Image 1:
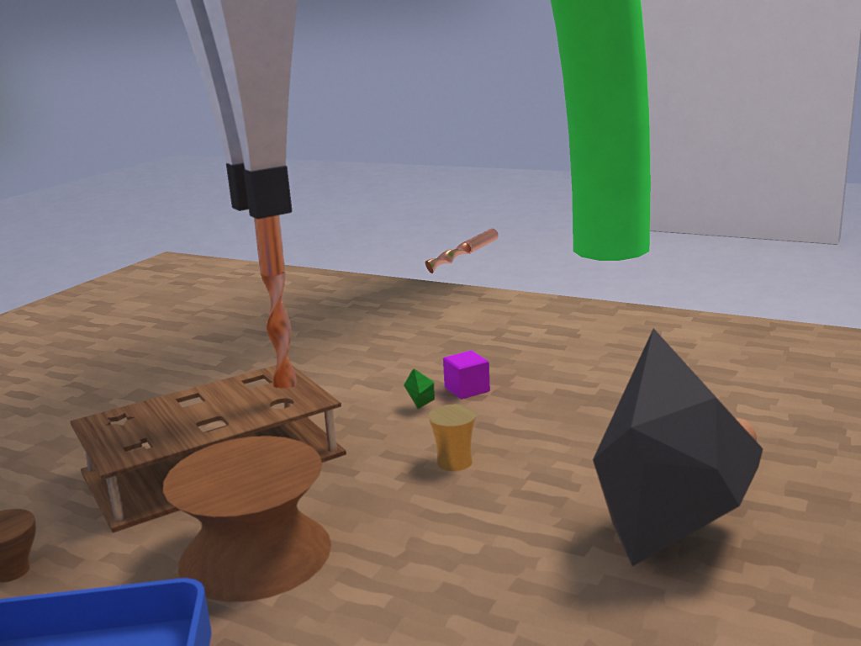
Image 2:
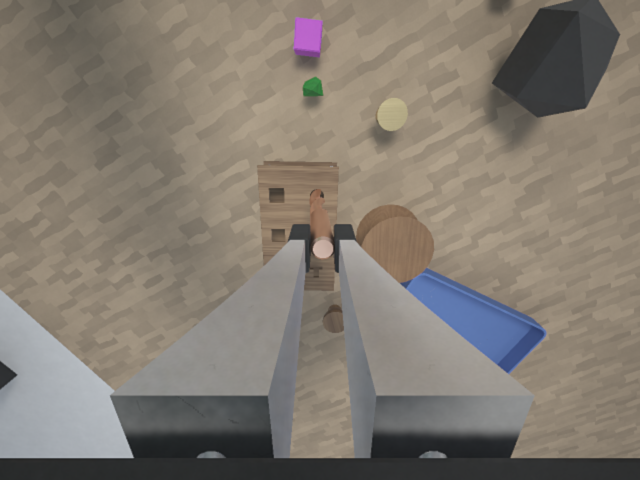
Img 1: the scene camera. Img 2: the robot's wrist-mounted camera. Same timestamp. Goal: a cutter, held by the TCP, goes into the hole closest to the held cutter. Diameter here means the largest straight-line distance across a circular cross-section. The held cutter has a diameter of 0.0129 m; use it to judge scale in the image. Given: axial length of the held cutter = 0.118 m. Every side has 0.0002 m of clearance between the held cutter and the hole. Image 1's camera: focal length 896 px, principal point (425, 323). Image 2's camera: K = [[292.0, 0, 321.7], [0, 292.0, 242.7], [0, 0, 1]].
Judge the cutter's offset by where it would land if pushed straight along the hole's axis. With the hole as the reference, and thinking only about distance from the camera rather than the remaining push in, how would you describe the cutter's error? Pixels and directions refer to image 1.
Further from the camera than the target
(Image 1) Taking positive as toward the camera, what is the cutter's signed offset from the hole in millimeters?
-1.4 mm
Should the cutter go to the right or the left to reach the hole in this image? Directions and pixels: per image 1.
The left
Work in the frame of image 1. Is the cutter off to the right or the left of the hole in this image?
The right
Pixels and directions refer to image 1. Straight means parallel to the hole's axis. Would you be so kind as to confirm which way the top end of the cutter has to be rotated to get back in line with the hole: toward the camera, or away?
Away
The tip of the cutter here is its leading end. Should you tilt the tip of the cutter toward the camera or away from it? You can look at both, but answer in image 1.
toward
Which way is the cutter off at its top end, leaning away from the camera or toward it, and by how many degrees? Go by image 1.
Toward the camera, 3°
